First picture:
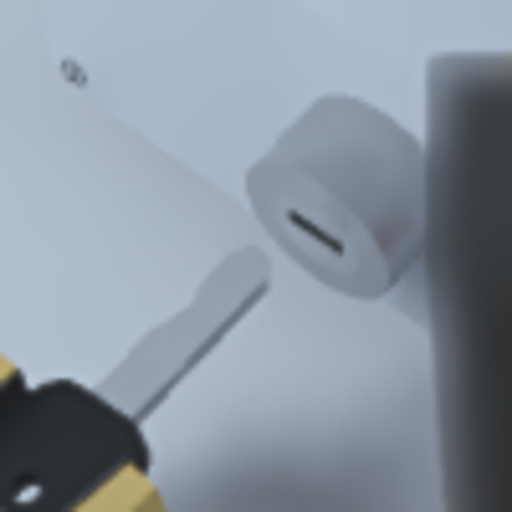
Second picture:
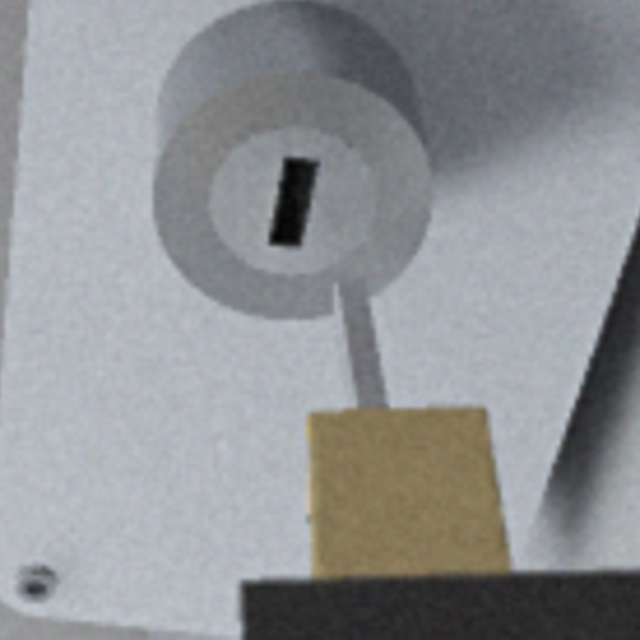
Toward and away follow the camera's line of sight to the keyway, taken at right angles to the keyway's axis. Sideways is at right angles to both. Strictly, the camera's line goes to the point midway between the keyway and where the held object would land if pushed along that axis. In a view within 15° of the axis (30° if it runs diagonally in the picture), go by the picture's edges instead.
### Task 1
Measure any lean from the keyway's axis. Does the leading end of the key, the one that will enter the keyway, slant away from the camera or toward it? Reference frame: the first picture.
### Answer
toward
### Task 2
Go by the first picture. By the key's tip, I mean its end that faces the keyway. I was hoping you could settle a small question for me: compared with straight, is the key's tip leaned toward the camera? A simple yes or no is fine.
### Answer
Yes
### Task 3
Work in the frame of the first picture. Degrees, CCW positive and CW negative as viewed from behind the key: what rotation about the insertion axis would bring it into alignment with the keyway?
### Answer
-11°
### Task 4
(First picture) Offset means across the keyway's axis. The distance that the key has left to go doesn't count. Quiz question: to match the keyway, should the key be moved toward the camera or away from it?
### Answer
Toward it
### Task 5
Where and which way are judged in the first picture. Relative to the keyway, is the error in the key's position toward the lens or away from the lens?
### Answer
Away from the lens
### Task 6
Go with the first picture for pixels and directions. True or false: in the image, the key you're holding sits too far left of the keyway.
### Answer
True
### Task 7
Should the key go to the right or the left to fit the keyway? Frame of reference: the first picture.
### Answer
It should go to the right.
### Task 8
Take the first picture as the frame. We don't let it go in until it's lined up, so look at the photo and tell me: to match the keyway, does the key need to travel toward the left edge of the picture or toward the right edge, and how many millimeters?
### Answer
Toward the right edge, 3.2 mm
